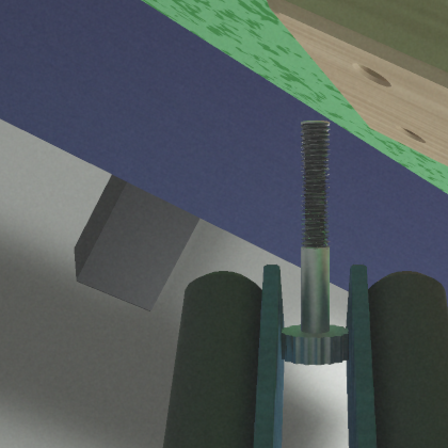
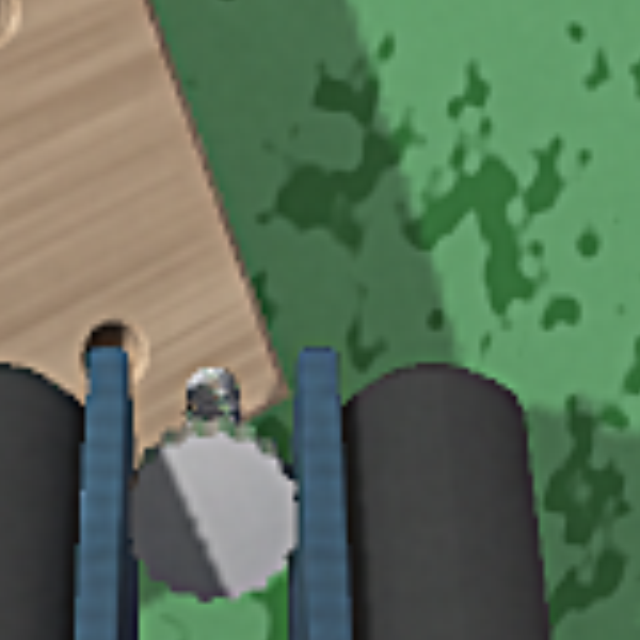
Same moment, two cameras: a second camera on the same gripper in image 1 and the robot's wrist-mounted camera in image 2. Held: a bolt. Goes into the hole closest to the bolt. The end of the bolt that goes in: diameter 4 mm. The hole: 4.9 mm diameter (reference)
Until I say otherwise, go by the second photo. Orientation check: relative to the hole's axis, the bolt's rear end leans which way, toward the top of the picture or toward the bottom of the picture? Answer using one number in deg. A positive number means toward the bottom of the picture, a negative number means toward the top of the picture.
12

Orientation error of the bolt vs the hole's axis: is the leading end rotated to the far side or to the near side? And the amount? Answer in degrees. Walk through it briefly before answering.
Leading end at (213, 392)
30 mm back along its center line: (213, 511)
If it were straight, that would be at (465, 495)
The difference has a component of 187.0 px to the near side
At about 14.2 px/mm, that's 187.0 / 14.2 = 13.2 mm
Its rear end leans asin(13.2 / 30) = 26° that way, so its leading end points to the far side
Final answer: 26° to the far side

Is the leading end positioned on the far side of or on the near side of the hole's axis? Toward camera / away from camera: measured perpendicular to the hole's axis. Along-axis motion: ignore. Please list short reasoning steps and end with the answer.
The second photo: leading end at (213, 392), hole at (115, 355)
The first photo: leading end at (315, 122), hole at (371, 75)
Let g be the gap along the axis, d the offset away from the second photo's camera, and s the offset downward in the second photo
s ≈ -0.2 mm
In the second photo it looks 7.6 mm out along the axis: 0.47 g + 0.89 d = 7.6
In the first photo it looks 8.6 mm out along the axis: 0.98 g - 0.08 d - 0.18 s = 8.6
Solving: g = 9.0 mm, d = 3.8 mm
Final answer: far side
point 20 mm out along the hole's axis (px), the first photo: (298, 208)
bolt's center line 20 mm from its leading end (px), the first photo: (315, 273)
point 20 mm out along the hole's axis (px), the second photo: (246, 409)
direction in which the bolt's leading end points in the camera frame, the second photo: [0.00, -0.21, 0.98]
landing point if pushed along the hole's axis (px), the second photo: (156, 369)
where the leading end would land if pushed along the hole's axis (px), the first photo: (349, 59)
